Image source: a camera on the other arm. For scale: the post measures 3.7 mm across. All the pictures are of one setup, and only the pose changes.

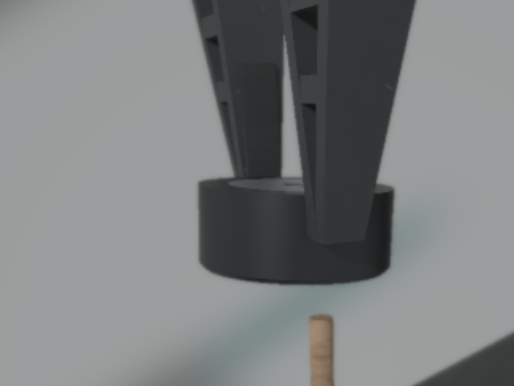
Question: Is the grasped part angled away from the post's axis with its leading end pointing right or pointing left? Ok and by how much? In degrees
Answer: left, 3°
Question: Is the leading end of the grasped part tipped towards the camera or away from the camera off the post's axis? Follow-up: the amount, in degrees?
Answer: towards, 1°
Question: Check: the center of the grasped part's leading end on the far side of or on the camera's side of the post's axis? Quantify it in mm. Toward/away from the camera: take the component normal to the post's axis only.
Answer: camera's side, 2.0 mm

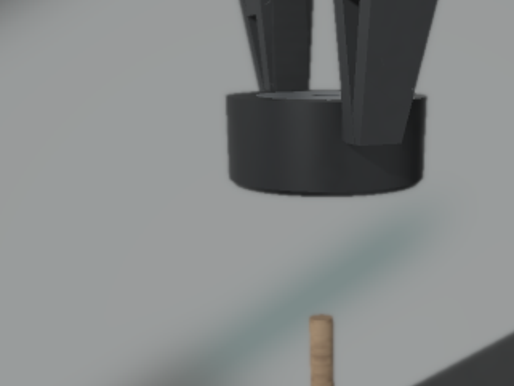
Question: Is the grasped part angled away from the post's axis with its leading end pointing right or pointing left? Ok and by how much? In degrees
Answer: left, 1°
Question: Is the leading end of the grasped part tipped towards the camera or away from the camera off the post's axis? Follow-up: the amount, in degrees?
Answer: away, 3°
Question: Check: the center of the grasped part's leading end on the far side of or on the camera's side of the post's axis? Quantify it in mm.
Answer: camera's side, 0.1 mm

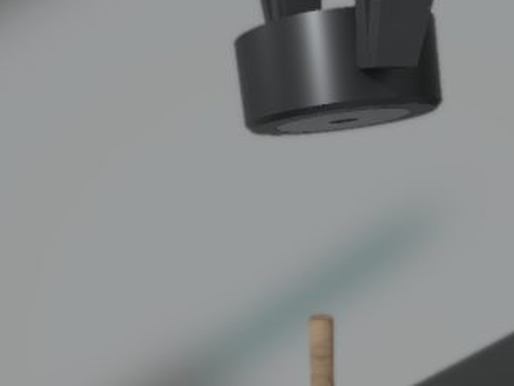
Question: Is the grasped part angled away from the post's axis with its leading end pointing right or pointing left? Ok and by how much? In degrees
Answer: right, 6°
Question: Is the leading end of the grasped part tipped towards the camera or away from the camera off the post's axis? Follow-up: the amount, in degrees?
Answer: towards, 8°
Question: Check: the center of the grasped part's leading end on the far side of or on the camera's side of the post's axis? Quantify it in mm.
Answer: far side, 0.1 mm

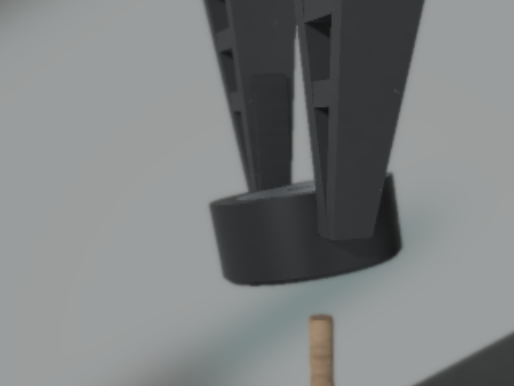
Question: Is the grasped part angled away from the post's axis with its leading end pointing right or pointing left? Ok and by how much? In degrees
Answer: right, 8°
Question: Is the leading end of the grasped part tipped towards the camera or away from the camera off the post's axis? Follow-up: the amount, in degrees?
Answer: towards, 2°
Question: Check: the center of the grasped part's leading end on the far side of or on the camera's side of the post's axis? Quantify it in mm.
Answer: far side, 3.8 mm
